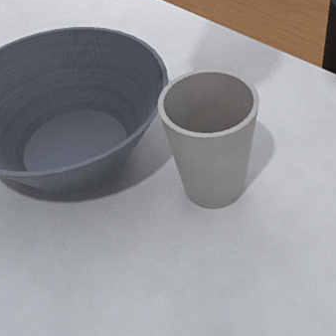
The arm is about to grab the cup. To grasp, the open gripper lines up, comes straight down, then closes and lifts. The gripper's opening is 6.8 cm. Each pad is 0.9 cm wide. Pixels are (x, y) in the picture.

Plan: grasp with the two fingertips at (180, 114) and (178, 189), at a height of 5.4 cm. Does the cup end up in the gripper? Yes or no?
No
